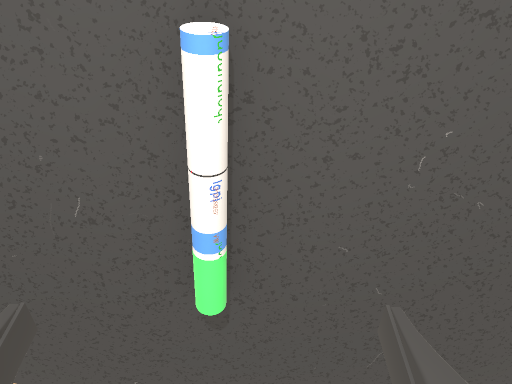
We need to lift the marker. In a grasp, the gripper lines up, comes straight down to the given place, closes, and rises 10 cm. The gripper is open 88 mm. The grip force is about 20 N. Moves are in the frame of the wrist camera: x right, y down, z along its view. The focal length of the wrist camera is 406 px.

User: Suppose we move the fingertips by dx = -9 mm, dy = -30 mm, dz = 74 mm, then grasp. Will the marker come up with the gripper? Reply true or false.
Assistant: true
